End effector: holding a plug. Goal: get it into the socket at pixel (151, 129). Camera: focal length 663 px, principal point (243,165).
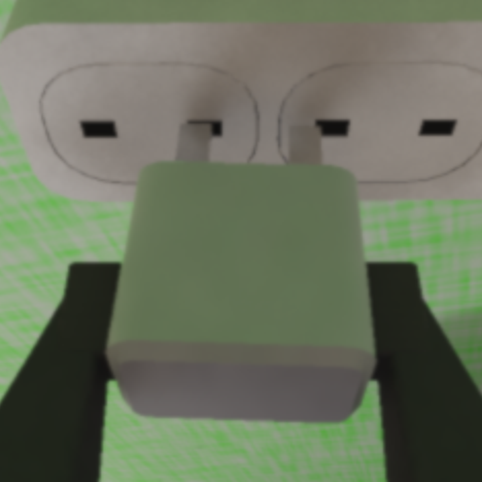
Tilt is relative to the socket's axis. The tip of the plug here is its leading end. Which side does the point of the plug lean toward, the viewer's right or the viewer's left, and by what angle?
The viewer's right, 2°
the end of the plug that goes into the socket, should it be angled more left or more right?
left
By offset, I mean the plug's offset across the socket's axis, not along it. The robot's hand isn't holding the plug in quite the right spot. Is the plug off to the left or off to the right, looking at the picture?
It's off to the right.
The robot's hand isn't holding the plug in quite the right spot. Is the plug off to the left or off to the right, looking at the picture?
It's off to the right.
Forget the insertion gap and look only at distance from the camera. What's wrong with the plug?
Too close to the camera.
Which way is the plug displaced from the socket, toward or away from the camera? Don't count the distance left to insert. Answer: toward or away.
toward
